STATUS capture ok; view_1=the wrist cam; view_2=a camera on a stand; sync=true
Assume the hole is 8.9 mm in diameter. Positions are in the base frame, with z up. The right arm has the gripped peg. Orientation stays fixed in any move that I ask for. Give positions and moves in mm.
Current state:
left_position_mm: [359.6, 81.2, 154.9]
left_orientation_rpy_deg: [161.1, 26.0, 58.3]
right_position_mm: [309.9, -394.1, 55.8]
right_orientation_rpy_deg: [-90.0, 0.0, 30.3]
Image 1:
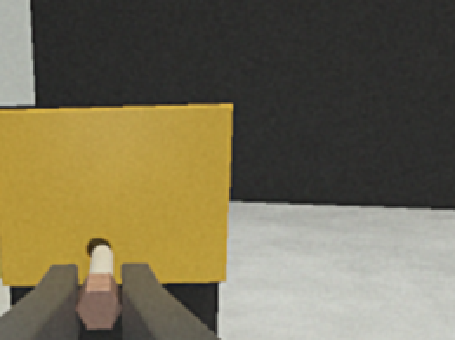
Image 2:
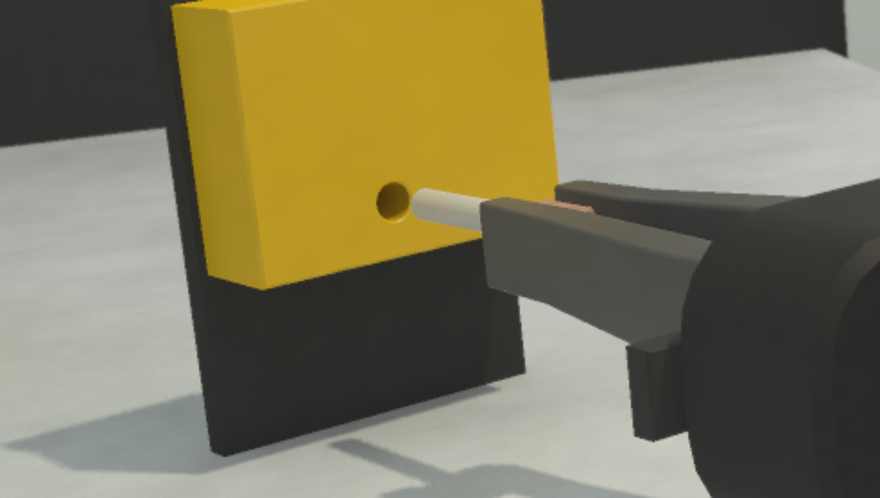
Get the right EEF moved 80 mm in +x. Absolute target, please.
[389.9, -394.1, 55.8]
